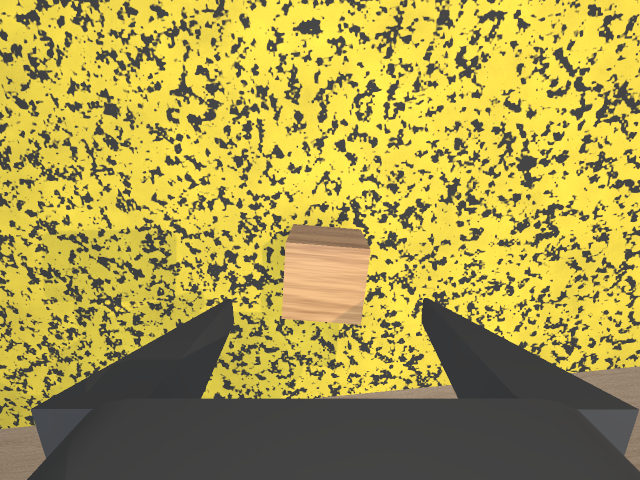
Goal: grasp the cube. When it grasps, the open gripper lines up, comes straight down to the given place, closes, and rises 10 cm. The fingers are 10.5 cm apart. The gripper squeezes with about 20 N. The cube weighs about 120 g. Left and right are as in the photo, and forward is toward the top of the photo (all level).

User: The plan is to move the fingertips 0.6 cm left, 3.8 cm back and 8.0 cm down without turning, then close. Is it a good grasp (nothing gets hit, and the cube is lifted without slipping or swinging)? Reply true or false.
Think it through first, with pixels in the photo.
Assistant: Open fingertips: (256, 304) and (381, 303)
Their height above the table: 2.6 cm
Way in: clear.
The fingers overlap it by 3.3 cm from their tips.
Width at the pads: 5.9 cm
Once gripped, the pads press on it head-on.
Weight: about 120 g
Center of mass: (324, 270), 2.9 cm horizontally from the middle of where it's gripped
The pads can hold that.
Answer: true

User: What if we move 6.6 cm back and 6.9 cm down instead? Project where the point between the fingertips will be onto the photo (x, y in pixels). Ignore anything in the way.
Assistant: (325, 341)

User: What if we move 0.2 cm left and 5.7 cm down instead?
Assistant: (323, 272)

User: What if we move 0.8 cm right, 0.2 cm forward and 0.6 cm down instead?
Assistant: (341, 301)

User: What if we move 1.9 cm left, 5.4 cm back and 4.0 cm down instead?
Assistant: (300, 351)

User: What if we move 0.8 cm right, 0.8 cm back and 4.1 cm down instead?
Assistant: (337, 291)

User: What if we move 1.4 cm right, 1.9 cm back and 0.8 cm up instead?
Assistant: (353, 348)

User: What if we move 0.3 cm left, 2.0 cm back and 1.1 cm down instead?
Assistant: (322, 330)

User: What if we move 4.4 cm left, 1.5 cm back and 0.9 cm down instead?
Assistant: (253, 325)
